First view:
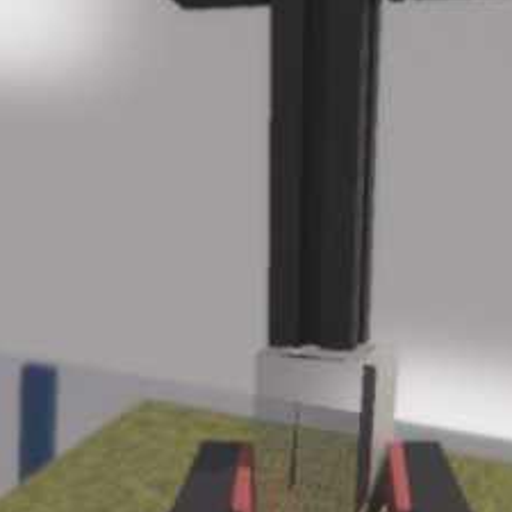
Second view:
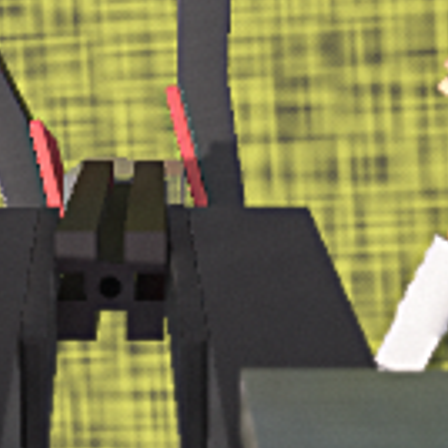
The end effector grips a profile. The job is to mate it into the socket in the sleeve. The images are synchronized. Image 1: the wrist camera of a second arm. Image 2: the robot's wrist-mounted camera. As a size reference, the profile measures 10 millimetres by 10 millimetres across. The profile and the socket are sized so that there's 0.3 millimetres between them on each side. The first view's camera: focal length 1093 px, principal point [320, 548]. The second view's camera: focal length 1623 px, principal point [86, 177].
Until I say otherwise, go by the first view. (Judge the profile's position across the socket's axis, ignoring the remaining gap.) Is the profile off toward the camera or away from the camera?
toward the camera
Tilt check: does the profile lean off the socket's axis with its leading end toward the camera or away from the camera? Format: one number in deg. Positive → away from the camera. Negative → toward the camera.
-3
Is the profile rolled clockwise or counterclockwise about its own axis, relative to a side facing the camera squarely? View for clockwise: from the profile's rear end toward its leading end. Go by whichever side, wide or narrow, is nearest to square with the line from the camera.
Clockwise
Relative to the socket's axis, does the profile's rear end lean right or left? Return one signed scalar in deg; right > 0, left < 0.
-1
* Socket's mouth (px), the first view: [330, 348]
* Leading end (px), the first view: [319, 343]
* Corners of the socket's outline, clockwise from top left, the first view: [277, 352], [300, 337], [380, 344], [363, 360]
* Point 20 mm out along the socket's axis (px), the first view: [338, 178]
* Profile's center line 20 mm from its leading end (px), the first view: [323, 166]
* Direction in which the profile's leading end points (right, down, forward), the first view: [-0.02, 0.95, 0.32]
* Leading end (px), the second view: [124, 200]
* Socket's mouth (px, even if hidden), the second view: [122, 233]
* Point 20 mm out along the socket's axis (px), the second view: [112, 253]
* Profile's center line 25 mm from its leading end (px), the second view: [119, 232]
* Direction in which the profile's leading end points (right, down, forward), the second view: [0.05, -0.13, 0.99]
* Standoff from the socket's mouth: 1.3 mm
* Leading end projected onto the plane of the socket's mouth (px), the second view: [125, 199]
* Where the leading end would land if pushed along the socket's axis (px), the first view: [319, 354]
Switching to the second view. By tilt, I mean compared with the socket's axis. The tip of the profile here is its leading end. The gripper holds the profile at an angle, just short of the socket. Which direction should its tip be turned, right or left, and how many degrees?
Right, 2 degrees
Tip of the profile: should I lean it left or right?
Right.
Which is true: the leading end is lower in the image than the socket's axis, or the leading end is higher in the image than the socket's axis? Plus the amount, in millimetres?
Higher, 4.4 mm
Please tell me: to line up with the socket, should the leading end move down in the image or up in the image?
Down
